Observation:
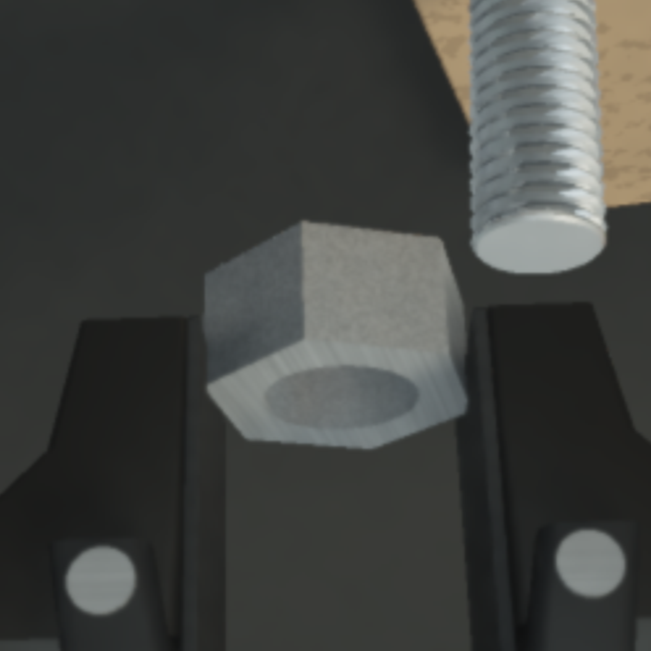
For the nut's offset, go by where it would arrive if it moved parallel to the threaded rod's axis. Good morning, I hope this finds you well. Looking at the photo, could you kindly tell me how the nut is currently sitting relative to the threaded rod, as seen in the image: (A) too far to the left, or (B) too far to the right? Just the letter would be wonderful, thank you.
A

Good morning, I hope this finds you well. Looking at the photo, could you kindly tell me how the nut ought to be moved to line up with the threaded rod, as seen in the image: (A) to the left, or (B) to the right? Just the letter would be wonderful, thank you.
B

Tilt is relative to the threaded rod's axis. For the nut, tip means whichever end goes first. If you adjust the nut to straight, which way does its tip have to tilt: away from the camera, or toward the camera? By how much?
Toward the camera, 4 degrees

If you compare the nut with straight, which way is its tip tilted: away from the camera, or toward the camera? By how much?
Away from the camera, 4 degrees

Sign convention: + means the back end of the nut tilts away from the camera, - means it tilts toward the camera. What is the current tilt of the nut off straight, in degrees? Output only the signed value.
-4

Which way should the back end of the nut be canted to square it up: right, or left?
It should be canted left.

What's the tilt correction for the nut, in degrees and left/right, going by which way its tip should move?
3° right

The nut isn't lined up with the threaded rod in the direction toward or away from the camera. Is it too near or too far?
Too near

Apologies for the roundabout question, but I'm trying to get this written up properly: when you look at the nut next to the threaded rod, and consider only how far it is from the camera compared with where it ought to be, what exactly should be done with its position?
Move it farther from the camera
